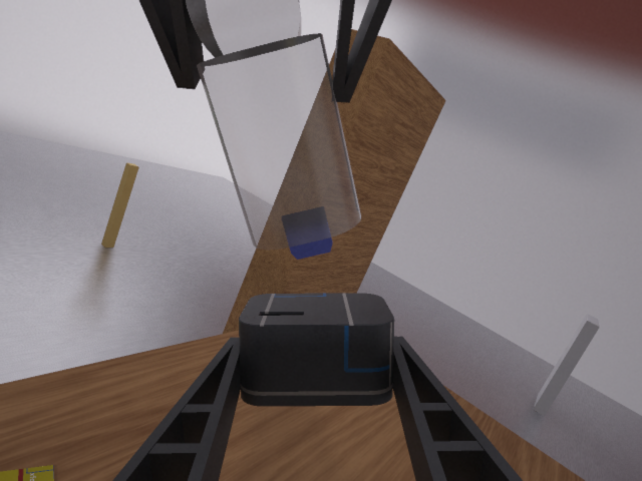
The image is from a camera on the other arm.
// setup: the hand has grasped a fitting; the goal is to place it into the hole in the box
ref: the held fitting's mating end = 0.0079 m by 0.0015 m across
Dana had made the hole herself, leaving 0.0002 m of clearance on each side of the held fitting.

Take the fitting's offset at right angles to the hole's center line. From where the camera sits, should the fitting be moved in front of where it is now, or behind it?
behind
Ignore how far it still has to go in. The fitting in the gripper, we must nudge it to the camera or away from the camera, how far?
Away from the camera, 3 mm.
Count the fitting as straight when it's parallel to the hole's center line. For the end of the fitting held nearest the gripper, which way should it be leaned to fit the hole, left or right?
right
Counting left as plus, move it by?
6 mm
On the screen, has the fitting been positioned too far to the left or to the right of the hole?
It has been positioned too far to the right.
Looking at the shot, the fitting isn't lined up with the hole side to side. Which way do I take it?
Left
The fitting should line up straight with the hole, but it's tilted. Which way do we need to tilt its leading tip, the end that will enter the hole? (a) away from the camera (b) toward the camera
b
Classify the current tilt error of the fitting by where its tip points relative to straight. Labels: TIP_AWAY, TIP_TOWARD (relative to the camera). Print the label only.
TIP_AWAY
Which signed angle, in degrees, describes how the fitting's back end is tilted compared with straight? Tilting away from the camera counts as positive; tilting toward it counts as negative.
-12°
